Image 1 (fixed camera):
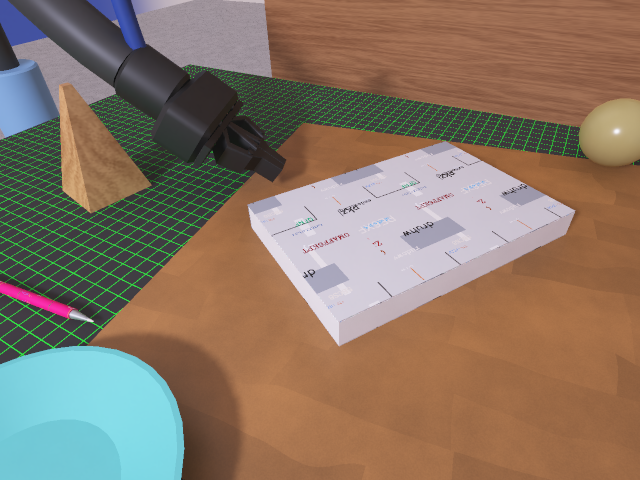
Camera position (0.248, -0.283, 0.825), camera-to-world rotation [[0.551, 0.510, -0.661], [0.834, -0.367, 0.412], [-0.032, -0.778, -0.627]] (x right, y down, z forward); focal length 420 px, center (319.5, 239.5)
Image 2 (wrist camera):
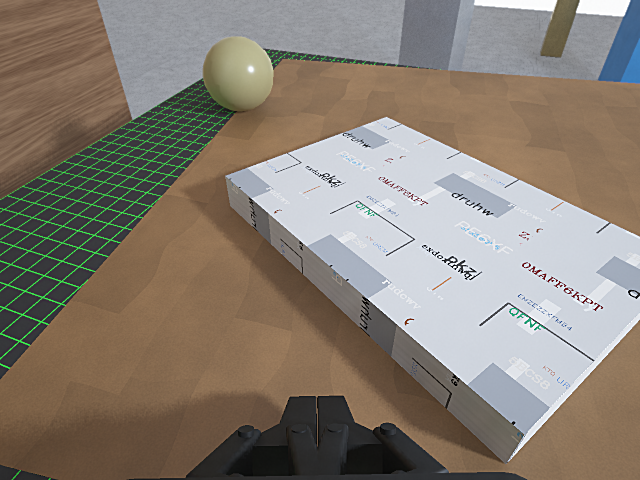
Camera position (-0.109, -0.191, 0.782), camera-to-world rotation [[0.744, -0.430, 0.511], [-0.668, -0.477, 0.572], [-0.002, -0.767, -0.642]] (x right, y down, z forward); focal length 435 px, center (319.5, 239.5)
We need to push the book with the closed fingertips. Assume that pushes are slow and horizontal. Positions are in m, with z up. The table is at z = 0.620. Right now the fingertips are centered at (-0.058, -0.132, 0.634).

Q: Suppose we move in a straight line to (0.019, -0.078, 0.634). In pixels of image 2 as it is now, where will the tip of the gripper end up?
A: (359, 248)

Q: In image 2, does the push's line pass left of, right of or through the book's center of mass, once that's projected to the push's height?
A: Left of it

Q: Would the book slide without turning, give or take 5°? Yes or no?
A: No

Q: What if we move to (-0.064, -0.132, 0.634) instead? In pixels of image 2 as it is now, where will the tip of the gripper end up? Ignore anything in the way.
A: (304, 430)
